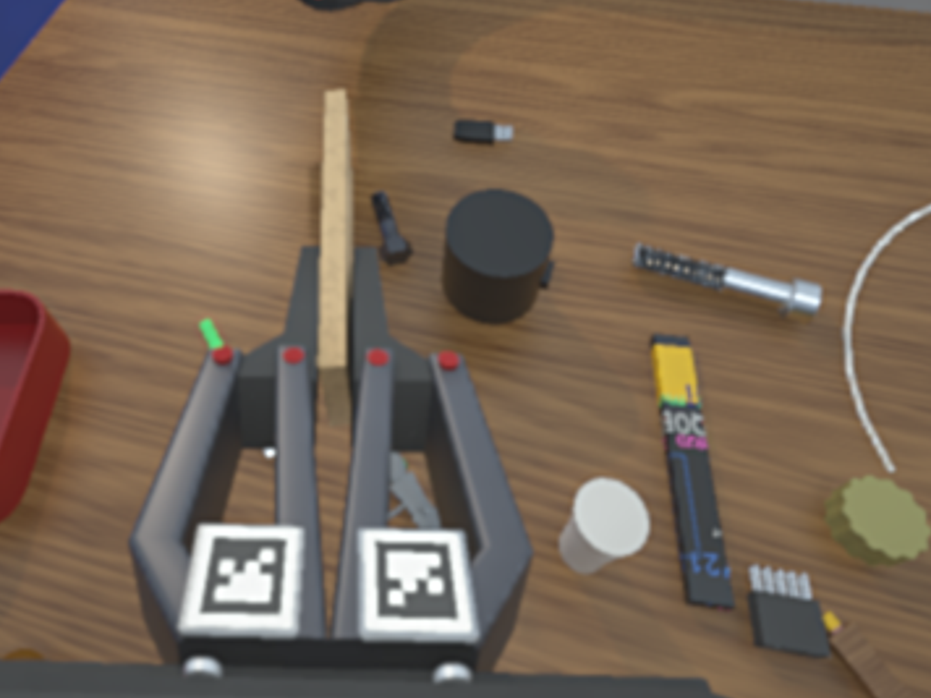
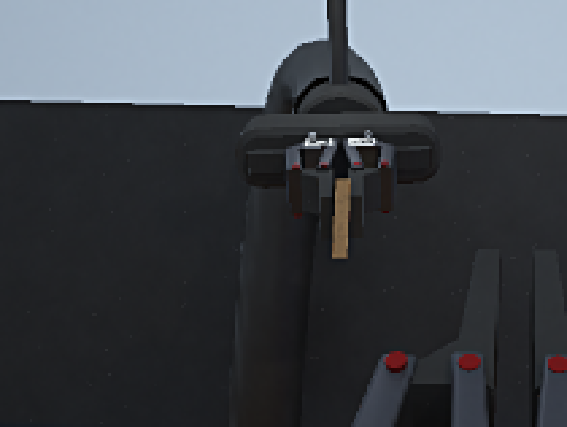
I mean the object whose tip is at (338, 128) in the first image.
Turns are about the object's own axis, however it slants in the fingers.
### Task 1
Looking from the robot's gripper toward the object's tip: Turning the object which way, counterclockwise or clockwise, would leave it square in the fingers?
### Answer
Clockwise
